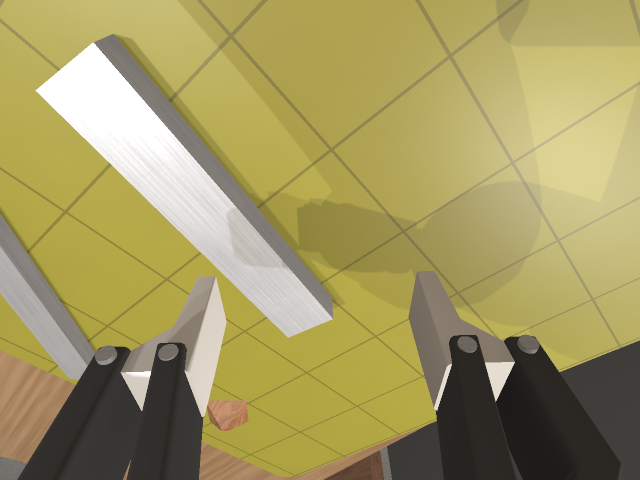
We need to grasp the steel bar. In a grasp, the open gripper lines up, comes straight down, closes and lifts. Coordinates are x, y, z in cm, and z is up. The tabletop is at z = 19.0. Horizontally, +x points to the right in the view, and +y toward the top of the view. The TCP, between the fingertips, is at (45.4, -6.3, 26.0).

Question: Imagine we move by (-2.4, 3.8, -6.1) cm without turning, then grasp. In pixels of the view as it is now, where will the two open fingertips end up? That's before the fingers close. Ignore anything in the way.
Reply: (172, 117) and (331, 114)

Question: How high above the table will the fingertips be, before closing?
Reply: 0.8 cm

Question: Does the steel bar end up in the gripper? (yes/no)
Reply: no
